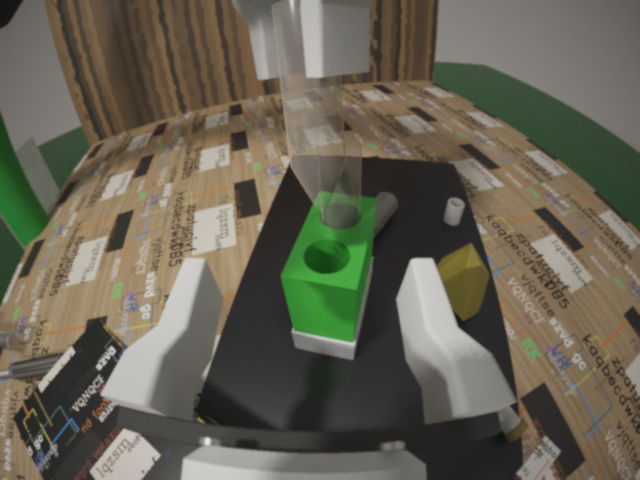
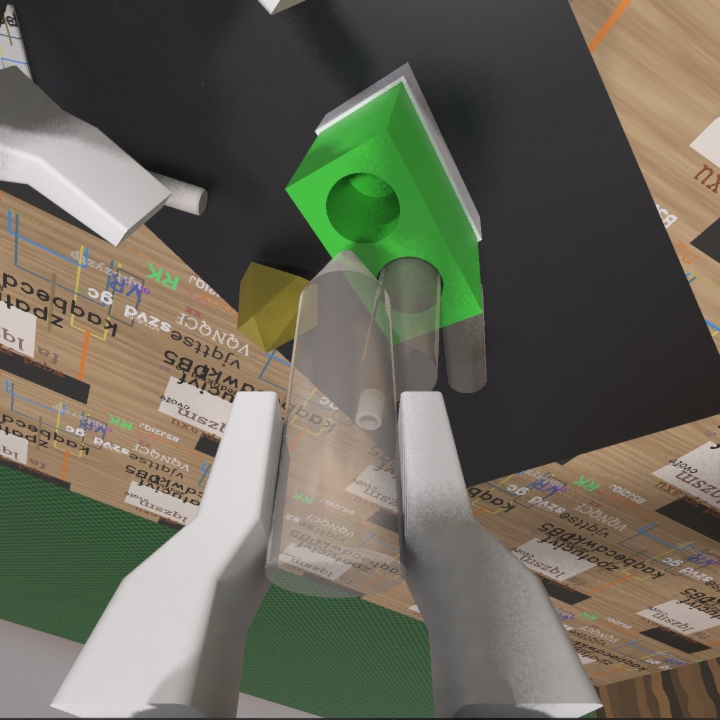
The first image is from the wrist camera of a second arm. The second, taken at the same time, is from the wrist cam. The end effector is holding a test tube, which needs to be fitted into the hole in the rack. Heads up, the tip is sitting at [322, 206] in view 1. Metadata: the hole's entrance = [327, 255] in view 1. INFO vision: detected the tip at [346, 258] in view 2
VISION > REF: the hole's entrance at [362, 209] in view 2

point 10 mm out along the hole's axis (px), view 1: [326, 241]
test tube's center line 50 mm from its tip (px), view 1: [310, 83]
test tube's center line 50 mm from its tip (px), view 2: [341, 413]
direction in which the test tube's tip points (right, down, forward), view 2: [0.00, -0.73, 0.68]
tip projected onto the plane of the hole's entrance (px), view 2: [362, 206]
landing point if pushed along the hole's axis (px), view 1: [325, 257]
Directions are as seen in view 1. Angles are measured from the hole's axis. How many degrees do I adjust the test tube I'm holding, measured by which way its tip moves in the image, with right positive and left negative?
-2°
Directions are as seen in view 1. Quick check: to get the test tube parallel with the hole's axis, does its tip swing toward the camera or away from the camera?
away
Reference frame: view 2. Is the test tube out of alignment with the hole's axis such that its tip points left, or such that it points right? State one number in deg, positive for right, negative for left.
-9
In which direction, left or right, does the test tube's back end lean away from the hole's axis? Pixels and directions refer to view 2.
right
